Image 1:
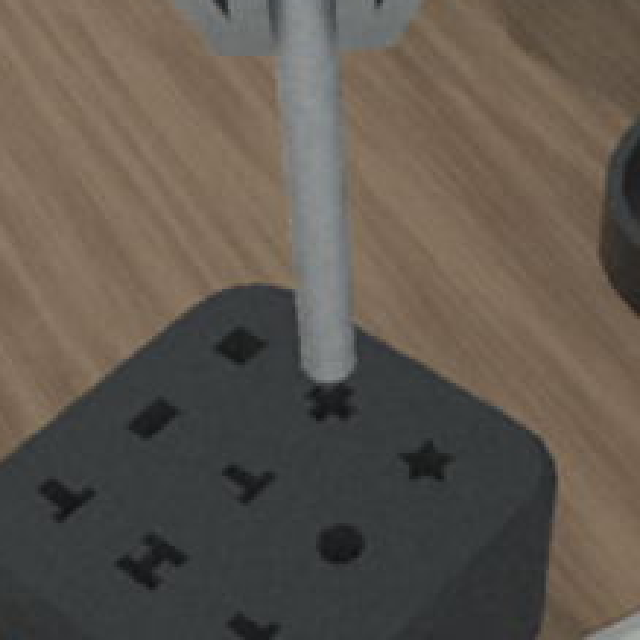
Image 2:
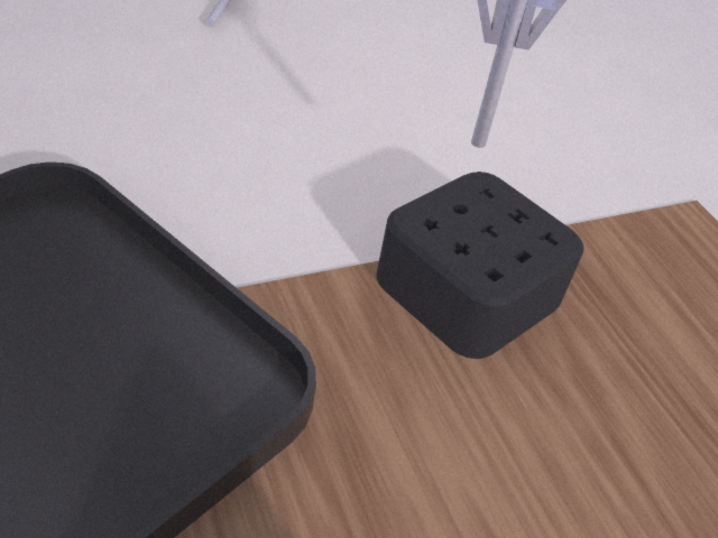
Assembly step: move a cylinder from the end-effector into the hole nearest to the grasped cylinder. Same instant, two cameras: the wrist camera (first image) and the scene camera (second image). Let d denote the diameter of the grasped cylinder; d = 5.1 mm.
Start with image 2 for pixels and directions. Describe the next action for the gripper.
It's lined up and straight, so push it straight in.
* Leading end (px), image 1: [328, 362]
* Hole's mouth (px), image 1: [341, 543]
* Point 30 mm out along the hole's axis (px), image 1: [327, 355]
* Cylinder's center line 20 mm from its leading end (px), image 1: [317, 201]
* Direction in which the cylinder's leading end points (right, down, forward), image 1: [0.05, 0.55, 0.83]
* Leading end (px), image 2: [478, 143]
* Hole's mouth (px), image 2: [460, 208]
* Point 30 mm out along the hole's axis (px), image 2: [479, 140]
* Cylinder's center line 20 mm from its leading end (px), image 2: [492, 92]
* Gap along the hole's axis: 29.0 mm
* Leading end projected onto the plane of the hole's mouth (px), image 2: [460, 208]
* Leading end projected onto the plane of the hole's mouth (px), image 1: [341, 543]
